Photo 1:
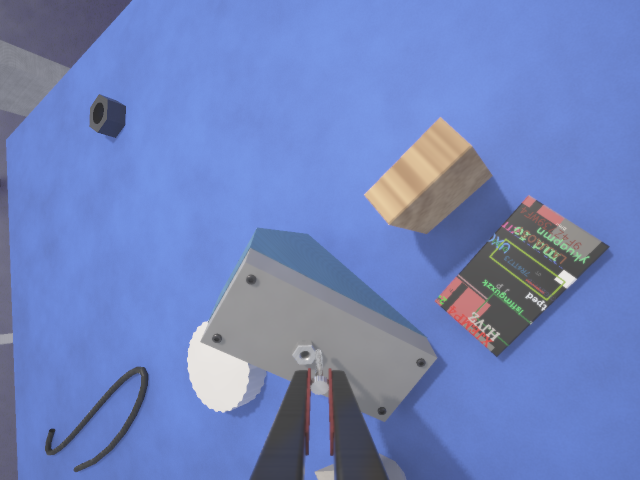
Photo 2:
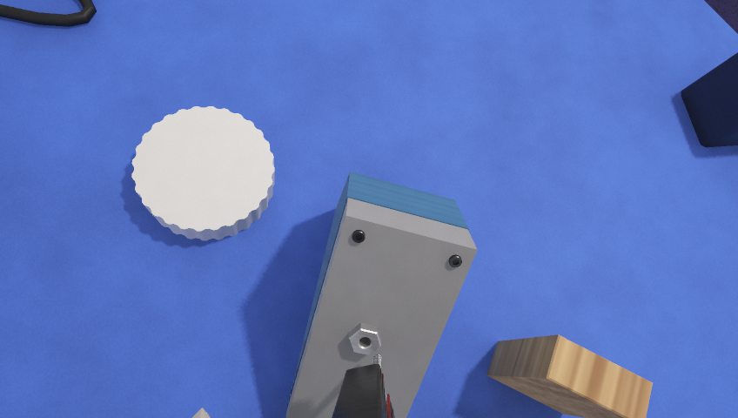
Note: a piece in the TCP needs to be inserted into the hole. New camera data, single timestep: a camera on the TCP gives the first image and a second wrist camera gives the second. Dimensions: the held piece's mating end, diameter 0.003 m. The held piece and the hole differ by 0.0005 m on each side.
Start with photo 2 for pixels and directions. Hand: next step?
Swing the piece's rear end 4 degrees right, pivoting on its leading end. Shift the piece 0.4 cm left and 0.5 cm closer to the camera. Then push it straight in.
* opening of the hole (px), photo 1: (305, 355)
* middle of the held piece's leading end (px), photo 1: (318, 351)
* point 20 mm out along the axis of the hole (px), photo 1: (305, 389)
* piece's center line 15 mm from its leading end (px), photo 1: (319, 378)
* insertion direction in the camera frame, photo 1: [-0.05, -0.34, 0.94]
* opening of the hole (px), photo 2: (365, 343)
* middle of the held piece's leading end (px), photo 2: (377, 357)
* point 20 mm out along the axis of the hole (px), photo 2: (364, 387)
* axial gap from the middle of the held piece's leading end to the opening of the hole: 0.2 cm
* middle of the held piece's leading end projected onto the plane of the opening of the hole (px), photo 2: (377, 354)
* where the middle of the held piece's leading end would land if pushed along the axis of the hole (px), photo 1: (318, 349)
